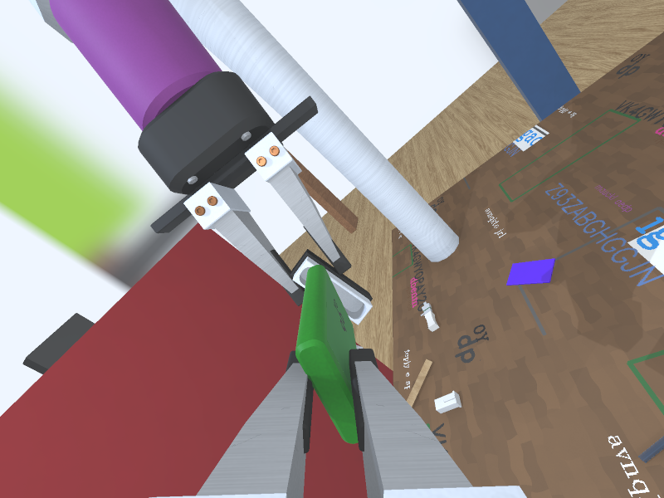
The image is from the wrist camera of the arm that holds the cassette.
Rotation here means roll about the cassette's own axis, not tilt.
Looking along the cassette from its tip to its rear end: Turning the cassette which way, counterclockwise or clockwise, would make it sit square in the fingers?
counterclockwise
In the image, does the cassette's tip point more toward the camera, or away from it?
away
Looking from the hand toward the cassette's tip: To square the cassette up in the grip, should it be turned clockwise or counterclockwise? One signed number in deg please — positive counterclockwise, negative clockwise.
-23
